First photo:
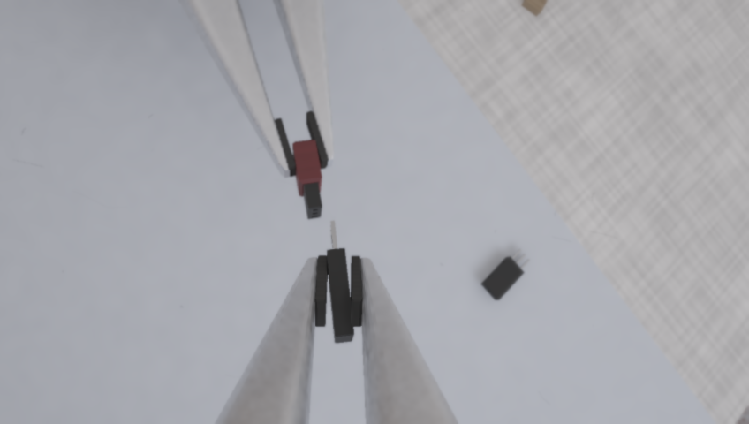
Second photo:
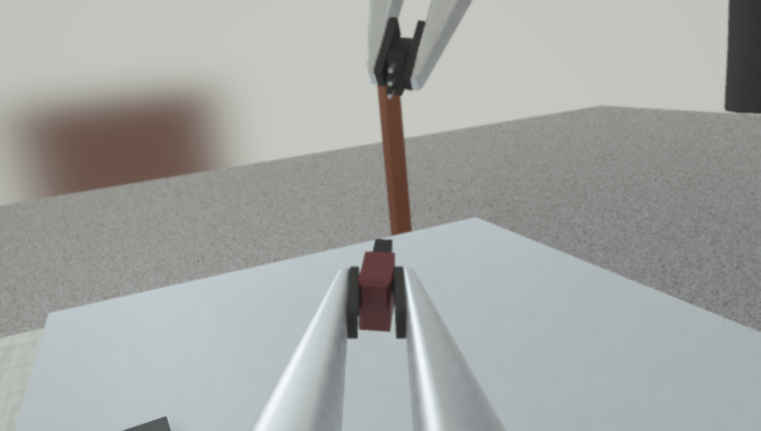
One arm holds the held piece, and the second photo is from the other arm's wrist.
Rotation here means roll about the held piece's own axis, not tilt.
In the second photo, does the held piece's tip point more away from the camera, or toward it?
Toward
